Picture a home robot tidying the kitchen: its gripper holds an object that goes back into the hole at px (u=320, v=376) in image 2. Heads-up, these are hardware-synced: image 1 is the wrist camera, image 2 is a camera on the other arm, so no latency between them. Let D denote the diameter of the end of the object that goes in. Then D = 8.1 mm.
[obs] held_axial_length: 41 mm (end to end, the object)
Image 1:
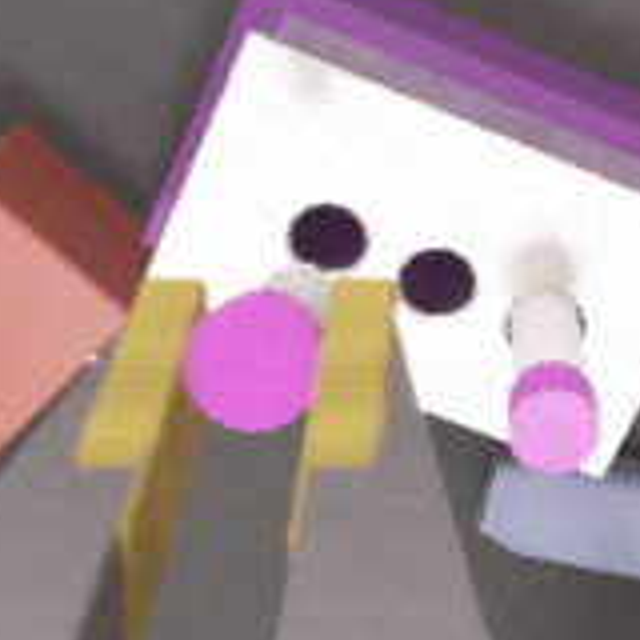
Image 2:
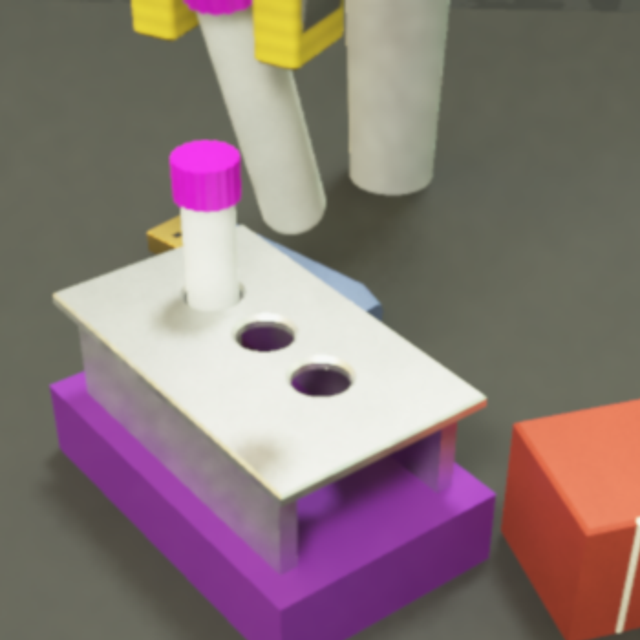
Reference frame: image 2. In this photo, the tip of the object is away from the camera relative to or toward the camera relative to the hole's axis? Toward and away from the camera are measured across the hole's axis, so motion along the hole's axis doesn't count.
Toward
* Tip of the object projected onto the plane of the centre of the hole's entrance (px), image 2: [298, 404]
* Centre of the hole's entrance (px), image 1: [327, 241]
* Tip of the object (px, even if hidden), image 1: [298, 303]
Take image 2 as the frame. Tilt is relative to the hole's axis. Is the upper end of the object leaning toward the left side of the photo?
Yes
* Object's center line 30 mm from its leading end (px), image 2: [238, 20]
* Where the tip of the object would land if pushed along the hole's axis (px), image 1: [322, 183]
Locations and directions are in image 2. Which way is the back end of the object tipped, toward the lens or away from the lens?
Toward the lens
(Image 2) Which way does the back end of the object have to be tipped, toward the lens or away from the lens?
Away from the lens
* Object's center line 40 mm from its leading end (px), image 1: [255, 360]
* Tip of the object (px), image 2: [295, 212]
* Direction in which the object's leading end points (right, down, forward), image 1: [-0.01, 0.05, 1.00]
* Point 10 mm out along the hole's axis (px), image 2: [320, 318]
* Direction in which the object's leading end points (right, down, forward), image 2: [0.17, 0.51, 0.84]
